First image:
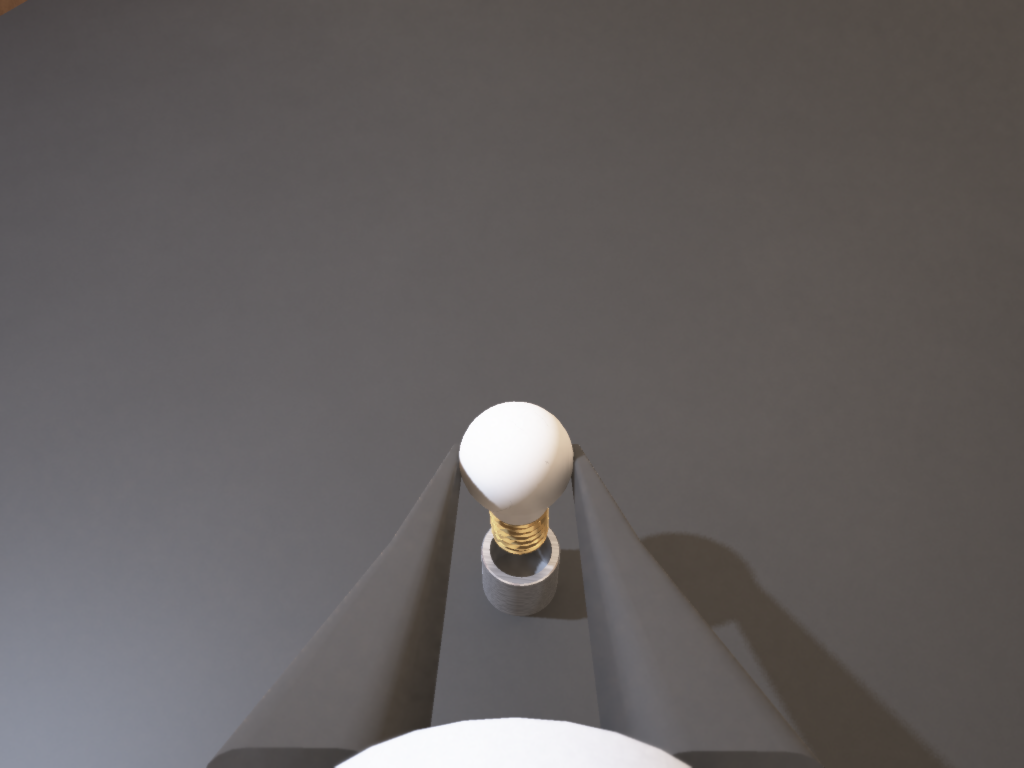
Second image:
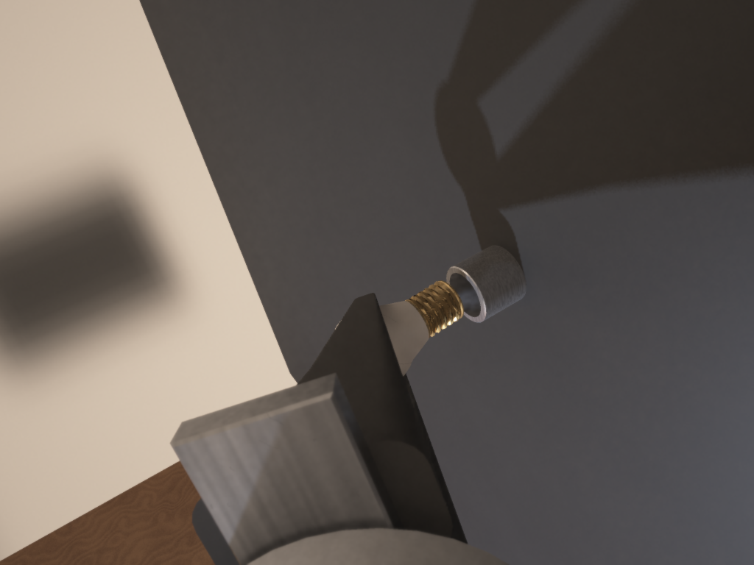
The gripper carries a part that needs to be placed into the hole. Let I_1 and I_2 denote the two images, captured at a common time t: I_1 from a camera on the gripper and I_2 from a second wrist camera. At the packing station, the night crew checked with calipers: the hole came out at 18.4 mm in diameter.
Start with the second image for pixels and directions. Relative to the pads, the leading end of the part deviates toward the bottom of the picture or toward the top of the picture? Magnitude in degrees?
2° up
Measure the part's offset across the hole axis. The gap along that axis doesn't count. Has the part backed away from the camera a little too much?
Yes
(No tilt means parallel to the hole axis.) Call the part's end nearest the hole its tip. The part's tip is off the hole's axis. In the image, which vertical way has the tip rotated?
Up
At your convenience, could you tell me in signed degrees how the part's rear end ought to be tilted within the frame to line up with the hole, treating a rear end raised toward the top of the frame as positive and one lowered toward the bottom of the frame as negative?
+3°
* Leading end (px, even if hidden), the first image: (520, 530)
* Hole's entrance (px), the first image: (520, 549)
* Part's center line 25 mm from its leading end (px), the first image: (517, 482)
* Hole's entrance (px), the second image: (464, 295)
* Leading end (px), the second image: (450, 298)
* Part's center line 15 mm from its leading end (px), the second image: (419, 318)
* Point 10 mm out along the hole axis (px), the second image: (443, 307)
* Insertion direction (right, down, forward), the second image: [0.84, -0.43, 0.32]
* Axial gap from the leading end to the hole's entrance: 4 mm
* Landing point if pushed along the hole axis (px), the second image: (459, 294)
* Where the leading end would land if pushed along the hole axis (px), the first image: (519, 537)
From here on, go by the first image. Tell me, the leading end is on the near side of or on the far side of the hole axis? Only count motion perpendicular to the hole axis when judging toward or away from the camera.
Far side
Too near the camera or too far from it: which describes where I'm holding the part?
Too far from it.
